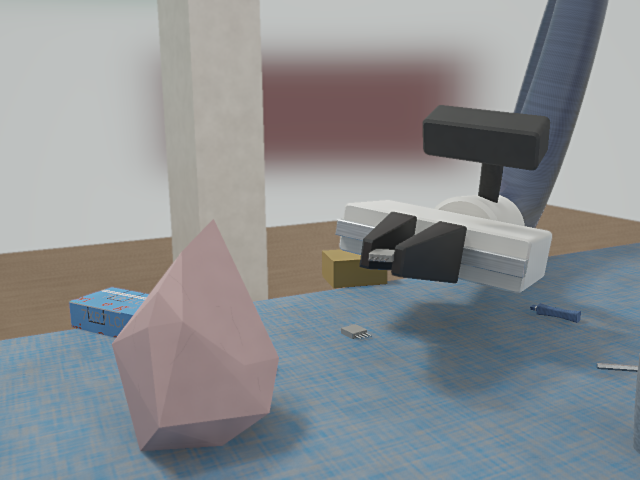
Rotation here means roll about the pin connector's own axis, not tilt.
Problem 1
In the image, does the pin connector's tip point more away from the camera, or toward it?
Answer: Toward
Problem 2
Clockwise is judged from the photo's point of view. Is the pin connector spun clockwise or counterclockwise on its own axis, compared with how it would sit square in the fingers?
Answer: Counterclockwise
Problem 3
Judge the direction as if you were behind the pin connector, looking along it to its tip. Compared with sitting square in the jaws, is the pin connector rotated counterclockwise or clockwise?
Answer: Clockwise
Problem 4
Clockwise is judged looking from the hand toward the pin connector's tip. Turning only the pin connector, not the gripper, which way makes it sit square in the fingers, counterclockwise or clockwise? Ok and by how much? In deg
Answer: Counterclockwise, 7 degrees
